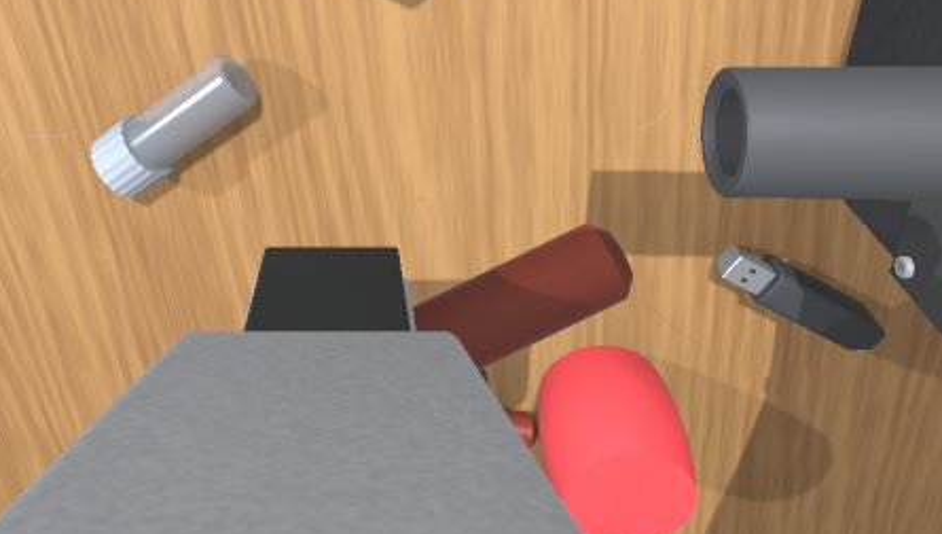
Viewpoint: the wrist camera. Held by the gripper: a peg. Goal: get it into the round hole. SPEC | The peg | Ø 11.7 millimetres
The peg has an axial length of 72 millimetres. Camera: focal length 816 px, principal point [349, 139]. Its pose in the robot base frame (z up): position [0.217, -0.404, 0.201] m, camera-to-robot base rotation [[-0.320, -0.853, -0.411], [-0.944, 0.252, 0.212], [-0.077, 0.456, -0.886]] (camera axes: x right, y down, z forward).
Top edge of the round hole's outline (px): [721, 88]
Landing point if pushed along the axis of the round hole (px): [757, 257]
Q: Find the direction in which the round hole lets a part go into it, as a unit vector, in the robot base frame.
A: [-0.29, -0.96, 0.00]
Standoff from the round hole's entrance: 18.7 mm
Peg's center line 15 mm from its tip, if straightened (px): [509, 252]
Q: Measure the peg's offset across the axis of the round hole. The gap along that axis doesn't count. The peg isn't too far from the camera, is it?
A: No, it isn't.
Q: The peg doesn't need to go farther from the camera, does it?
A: Yes, it does.
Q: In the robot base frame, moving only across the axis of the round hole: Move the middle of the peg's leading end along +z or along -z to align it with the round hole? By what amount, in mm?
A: -z, 19.6 mm
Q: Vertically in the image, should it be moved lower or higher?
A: Higher
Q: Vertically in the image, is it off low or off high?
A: Low
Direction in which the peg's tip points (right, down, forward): [0.90, -0.44, -0.03]
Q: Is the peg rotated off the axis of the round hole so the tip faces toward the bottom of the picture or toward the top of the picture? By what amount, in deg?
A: Up, 27°
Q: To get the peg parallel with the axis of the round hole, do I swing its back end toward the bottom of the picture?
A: No
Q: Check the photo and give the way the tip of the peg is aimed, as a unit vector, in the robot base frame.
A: [0.10, -0.96, -0.25]
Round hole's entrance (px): [722, 132]
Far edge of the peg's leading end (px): [611, 252]
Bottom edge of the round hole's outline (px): [723, 177]
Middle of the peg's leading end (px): [618, 254]
